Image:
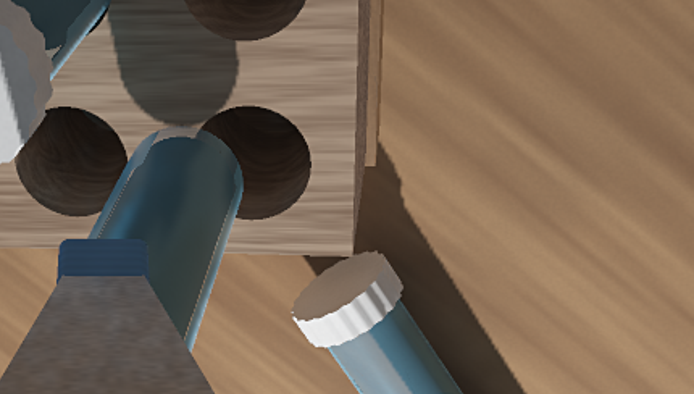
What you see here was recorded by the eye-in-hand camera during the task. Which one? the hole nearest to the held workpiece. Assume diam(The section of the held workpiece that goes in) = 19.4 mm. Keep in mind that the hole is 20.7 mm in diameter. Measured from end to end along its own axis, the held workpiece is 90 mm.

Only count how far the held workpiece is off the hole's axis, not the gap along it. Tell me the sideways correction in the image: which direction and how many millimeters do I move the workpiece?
Right, 9.1 mm
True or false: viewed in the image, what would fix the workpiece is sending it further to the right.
True
